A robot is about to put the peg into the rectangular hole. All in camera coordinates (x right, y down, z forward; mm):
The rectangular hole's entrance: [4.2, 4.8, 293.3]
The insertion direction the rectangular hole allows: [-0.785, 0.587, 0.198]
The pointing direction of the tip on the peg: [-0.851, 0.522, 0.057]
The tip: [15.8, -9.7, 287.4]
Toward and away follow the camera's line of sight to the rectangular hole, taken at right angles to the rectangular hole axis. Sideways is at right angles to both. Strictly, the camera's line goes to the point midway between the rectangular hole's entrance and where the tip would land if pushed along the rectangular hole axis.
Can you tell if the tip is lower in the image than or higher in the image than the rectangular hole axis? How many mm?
Higher, 5 mm
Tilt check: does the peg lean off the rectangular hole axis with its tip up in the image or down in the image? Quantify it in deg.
Up, 5.1 degrees
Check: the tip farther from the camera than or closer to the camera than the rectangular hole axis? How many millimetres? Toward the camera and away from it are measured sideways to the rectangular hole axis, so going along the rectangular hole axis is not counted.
Closer, 2 mm
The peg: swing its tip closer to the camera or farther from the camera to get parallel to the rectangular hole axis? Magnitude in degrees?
Farther, 8.2 degrees
